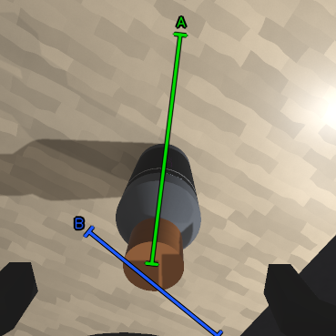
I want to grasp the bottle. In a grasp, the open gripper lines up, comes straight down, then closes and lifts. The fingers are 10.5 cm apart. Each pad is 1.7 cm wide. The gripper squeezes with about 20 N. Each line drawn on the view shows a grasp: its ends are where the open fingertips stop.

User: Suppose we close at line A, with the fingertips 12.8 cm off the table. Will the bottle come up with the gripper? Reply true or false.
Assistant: false
